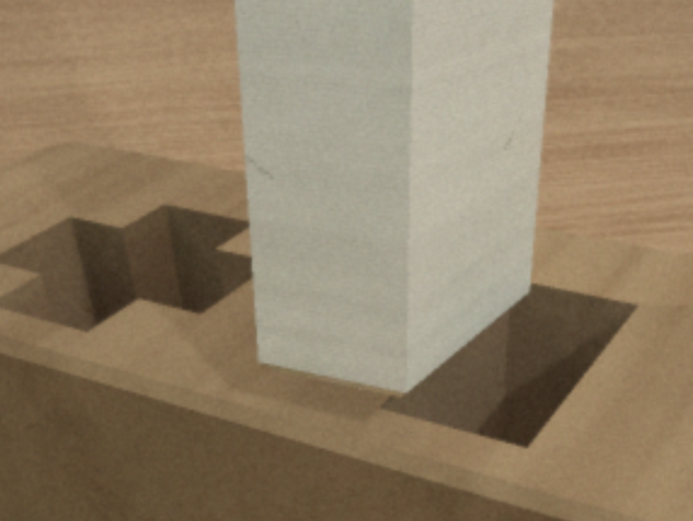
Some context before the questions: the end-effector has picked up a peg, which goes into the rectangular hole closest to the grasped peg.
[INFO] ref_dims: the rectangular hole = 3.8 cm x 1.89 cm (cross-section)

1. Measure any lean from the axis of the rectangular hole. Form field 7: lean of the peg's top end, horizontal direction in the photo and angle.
Right, 2°

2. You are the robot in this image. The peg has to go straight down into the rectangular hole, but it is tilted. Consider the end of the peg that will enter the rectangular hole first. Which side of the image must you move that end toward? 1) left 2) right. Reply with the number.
2

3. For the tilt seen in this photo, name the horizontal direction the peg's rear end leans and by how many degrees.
Right, 2°

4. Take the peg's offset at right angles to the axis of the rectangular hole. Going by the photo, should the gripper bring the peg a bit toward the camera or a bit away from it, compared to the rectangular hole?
A bit away from the camera, 3 mm.

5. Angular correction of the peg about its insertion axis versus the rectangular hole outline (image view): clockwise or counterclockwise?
clockwise

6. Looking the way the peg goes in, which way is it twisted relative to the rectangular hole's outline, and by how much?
Counterclockwise, 2°

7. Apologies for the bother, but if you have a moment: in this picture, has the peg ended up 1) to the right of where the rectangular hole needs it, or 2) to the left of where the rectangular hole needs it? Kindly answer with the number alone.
2

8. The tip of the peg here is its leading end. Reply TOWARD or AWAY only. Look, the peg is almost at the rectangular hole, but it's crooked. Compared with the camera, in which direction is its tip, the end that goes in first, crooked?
TOWARD

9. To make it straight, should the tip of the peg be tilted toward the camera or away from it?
The tip should be tilted 8° away from the camera.

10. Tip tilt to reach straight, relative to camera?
8° away from the camera.
